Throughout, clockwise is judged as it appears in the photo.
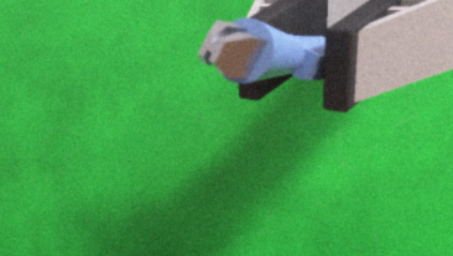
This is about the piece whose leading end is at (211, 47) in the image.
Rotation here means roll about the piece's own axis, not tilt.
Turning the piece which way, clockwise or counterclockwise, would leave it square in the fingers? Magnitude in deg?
21.1 degrees counterclockwise
